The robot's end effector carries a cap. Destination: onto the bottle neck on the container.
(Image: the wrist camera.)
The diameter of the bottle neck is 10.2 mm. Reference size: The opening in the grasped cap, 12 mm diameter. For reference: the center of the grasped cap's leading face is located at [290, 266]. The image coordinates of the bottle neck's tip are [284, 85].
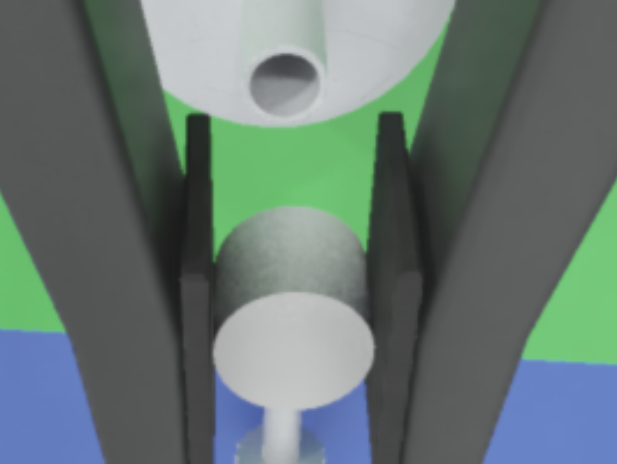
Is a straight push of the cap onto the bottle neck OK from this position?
Yes. It's lined up and straight, so guide it straight on.
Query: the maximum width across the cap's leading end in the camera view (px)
151
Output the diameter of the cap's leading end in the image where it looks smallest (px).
118
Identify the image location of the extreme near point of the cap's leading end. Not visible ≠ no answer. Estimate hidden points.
[288, 204]
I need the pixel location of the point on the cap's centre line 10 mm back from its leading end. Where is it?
[292, 333]
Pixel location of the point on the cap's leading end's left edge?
[215, 270]
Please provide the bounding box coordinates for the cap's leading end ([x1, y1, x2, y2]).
[214, 204, 365, 323]
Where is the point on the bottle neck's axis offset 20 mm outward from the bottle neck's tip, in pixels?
[288, 193]
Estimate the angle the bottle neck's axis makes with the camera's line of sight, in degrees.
33
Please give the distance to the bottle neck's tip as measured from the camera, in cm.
16.9 cm
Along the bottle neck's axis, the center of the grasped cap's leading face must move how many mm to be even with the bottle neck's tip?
32.4 mm
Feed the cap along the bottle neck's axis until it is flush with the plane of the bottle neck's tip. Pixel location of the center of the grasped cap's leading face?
[283, 83]
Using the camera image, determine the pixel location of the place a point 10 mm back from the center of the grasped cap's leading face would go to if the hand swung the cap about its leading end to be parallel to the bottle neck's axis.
[292, 333]
